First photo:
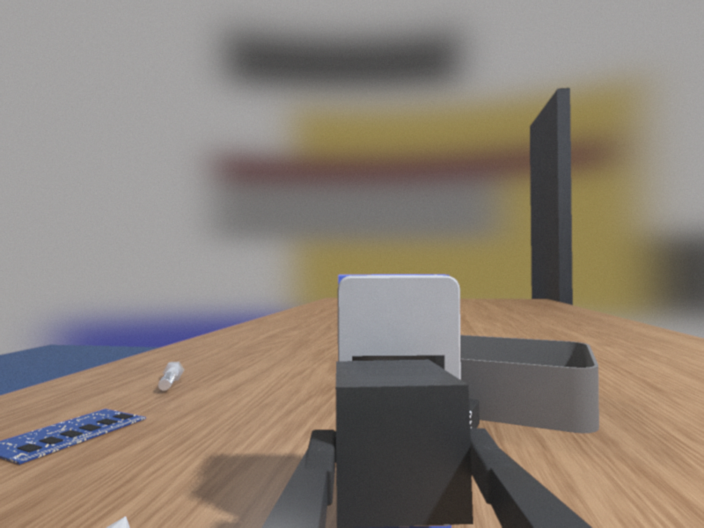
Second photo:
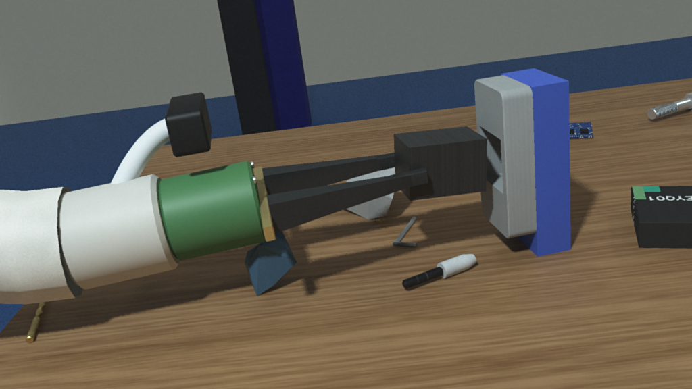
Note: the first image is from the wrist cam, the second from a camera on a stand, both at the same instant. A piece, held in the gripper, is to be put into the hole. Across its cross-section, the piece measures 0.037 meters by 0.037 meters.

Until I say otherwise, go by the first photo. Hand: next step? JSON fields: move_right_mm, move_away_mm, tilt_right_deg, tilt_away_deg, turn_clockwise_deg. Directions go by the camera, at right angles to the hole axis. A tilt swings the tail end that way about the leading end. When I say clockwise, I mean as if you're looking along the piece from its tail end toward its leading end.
{"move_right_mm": 6.7, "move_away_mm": 2.3, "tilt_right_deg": -3, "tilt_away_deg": 4, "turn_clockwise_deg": 0}
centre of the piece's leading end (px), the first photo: (383, 407)
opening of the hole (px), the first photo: (398, 401)
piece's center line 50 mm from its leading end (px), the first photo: (401, 450)
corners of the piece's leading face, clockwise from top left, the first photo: (336, 361), (428, 359), (431, 455), (337, 457)
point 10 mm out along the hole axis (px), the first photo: (401, 409)
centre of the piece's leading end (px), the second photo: (476, 158)
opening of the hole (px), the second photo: (491, 159)
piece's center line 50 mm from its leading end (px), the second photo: (407, 165)
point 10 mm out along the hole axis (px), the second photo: (477, 161)
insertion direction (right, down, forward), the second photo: [0.98, -0.18, 0.13]
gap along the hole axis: 8.1 mm
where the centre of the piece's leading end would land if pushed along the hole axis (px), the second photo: (487, 155)
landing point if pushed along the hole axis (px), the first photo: (381, 401)
